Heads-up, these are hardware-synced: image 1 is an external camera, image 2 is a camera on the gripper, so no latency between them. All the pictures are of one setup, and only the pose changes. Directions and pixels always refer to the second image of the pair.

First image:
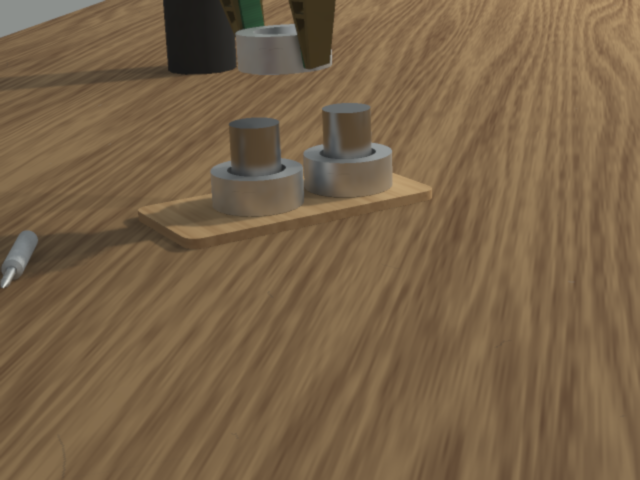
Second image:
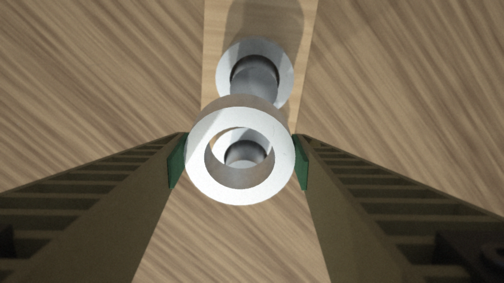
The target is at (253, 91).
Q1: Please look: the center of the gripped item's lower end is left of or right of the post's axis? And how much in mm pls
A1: left, 3.4 mm
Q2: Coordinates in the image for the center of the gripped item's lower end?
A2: (240, 141)
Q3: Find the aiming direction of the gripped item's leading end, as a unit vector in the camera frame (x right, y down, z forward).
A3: [0.01, -0.43, 0.90]
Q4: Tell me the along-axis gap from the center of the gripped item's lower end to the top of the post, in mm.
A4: 25.6 mm

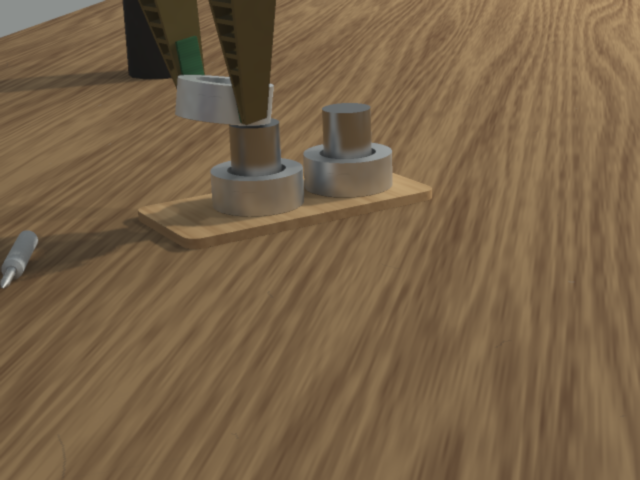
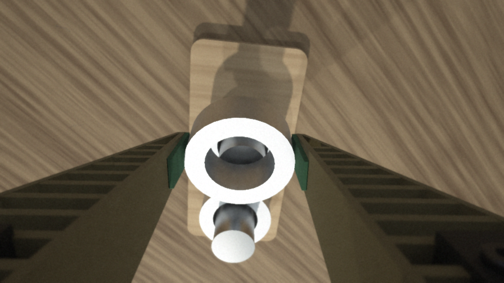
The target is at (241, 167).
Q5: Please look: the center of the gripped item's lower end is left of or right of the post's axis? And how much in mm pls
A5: left, 1.2 mm
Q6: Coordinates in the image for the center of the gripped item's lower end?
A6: (240, 140)
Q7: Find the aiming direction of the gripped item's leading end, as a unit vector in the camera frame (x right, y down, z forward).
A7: [0.00, -0.58, 0.81]
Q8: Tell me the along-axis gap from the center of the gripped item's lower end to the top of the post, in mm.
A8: 5.1 mm

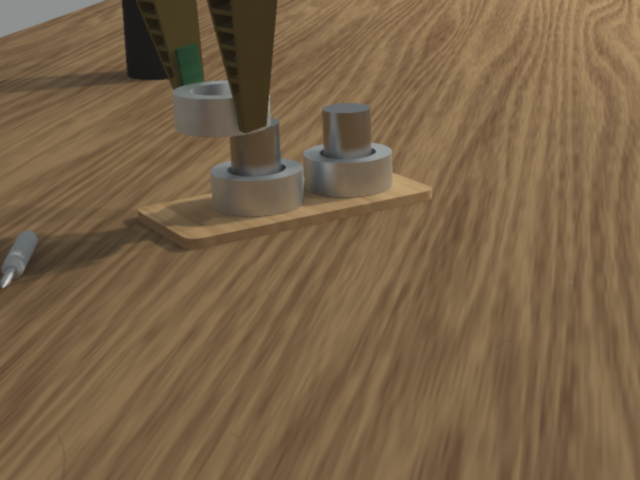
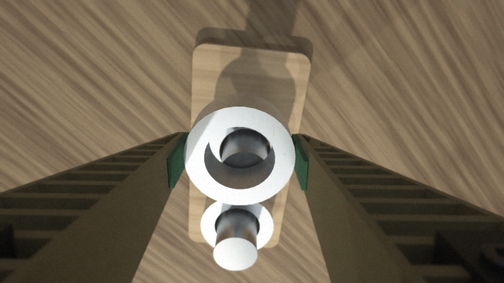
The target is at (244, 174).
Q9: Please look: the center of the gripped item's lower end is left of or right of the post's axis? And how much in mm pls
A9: left, 2.5 mm
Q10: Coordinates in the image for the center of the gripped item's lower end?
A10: (240, 141)
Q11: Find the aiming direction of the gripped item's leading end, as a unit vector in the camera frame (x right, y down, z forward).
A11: [0.01, -0.43, 0.90]
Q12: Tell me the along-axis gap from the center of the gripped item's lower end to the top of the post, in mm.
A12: 1.6 mm

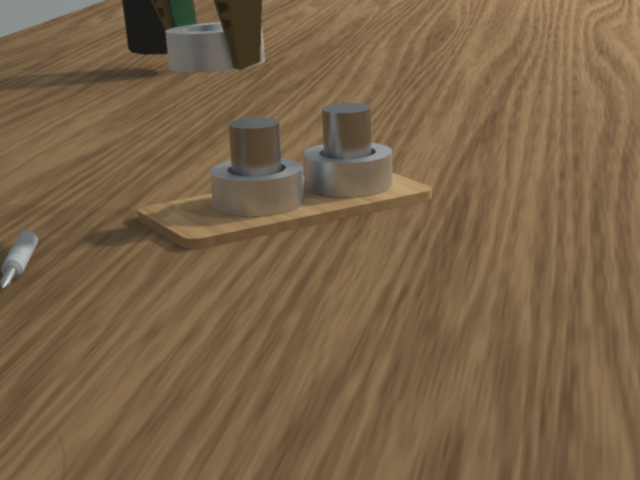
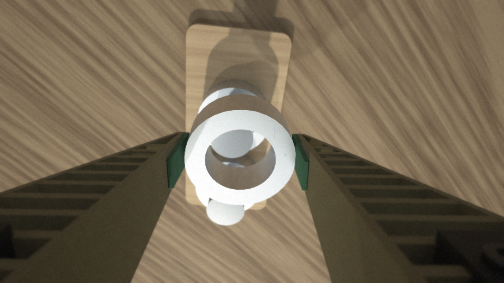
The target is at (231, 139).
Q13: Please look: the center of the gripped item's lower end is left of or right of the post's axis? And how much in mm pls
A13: right, 4.3 mm
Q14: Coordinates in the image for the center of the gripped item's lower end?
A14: (240, 140)
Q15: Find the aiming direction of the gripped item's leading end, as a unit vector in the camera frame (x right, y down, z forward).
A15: [-0.04, -0.47, 0.88]
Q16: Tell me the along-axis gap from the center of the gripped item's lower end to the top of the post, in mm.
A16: 29.4 mm

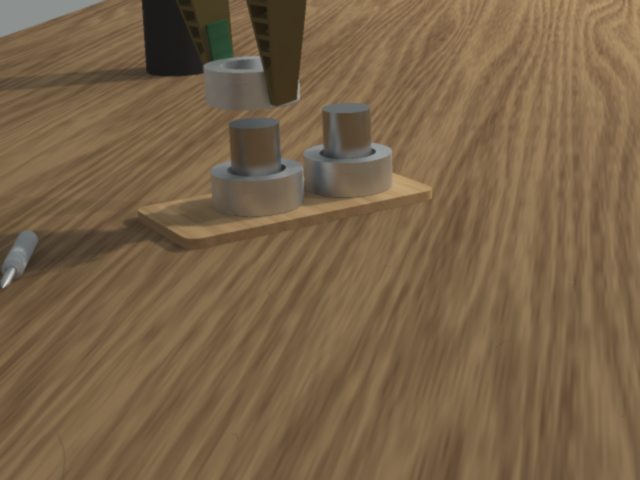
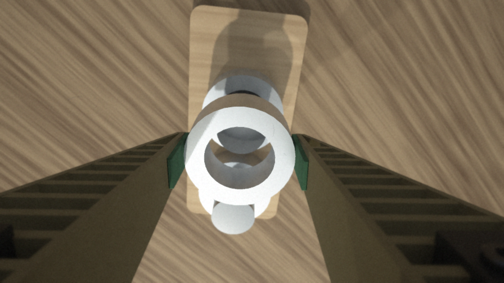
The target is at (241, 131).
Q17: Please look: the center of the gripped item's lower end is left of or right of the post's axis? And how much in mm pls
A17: 0.0 mm
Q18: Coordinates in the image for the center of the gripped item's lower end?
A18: (240, 141)
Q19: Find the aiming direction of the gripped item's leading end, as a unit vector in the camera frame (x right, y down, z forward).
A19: [0.01, -0.43, 0.90]
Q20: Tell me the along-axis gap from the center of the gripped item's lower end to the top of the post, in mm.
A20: 10.9 mm

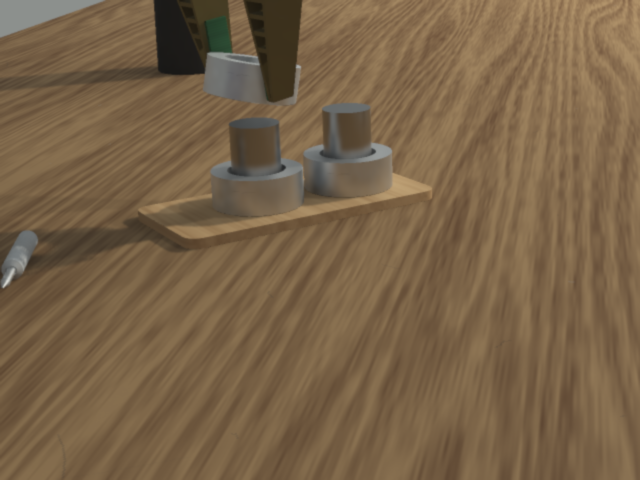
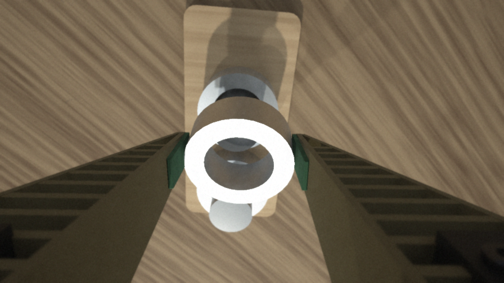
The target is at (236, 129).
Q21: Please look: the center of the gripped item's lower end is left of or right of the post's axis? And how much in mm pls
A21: right, 2.9 mm
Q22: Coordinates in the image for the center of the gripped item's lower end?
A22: (241, 140)
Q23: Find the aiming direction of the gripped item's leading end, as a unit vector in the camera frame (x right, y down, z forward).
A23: [0.04, -0.60, 0.80]
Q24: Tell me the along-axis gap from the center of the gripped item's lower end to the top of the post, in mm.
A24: 12.4 mm
